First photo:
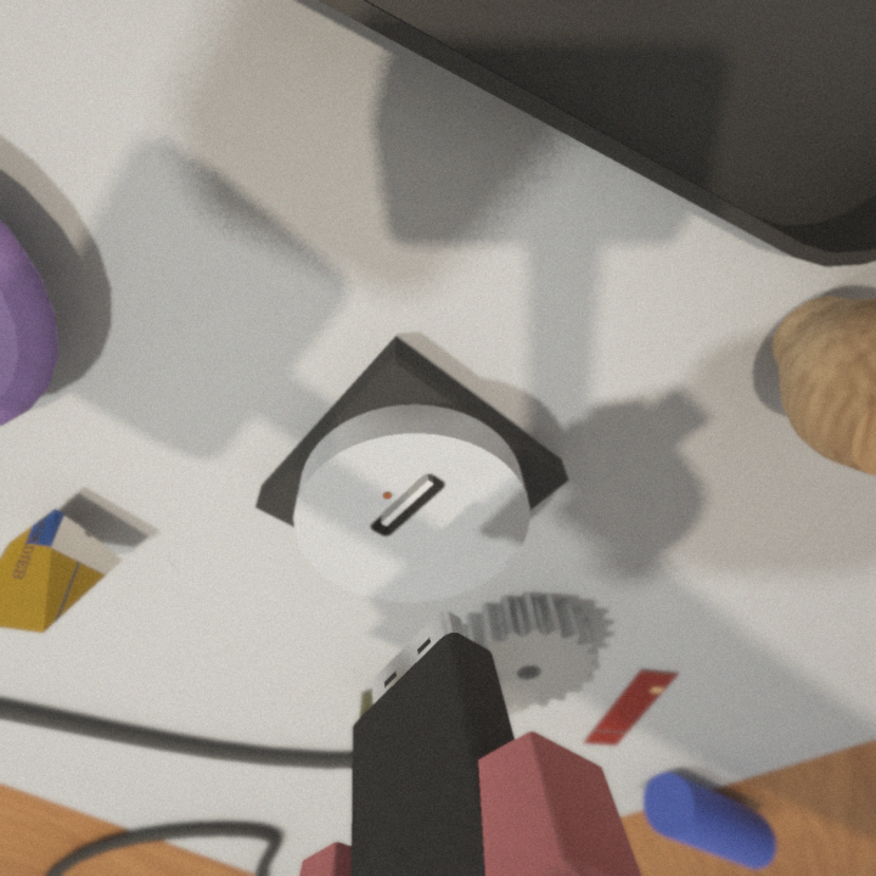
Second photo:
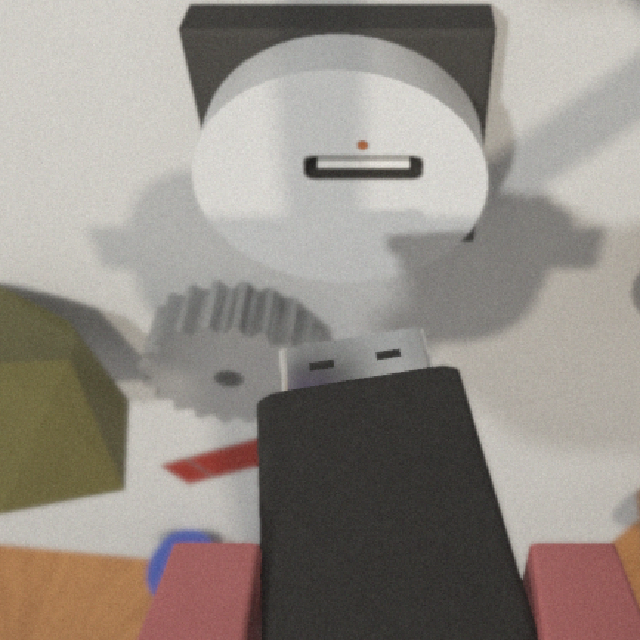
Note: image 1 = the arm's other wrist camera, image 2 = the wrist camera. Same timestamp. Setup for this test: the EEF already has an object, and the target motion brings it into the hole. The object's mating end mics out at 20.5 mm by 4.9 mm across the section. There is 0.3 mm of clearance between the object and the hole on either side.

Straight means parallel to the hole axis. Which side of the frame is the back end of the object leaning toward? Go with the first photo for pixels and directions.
Right
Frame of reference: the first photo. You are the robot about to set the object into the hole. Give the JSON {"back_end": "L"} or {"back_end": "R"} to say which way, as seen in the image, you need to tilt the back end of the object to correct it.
{"back_end": "L"}
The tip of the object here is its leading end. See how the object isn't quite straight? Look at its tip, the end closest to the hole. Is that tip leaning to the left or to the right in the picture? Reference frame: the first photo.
Left
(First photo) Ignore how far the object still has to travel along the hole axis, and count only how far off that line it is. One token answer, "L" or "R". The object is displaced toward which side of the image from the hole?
R
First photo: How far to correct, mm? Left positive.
1 mm
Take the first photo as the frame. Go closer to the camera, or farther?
Closer.
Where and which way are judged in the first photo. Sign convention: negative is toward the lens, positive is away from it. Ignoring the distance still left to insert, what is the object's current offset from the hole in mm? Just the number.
1
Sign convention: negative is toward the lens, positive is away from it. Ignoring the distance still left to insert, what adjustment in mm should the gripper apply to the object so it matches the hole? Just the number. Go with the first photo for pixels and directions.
-1
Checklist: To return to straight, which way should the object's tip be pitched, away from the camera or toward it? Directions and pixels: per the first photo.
The tip should be pitched 10° toward the camera.
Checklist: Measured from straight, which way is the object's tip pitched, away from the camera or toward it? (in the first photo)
The tip is pitched 10° away from the camera.
